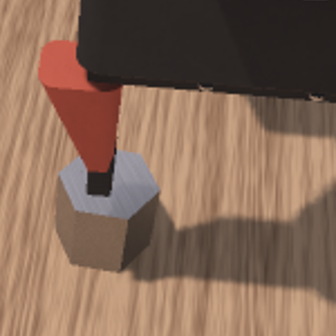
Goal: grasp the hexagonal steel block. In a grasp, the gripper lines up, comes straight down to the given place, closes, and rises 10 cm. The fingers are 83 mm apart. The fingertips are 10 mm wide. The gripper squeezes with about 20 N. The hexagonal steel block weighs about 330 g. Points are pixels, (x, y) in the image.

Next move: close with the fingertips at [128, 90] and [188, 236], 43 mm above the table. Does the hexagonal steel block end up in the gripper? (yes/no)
no
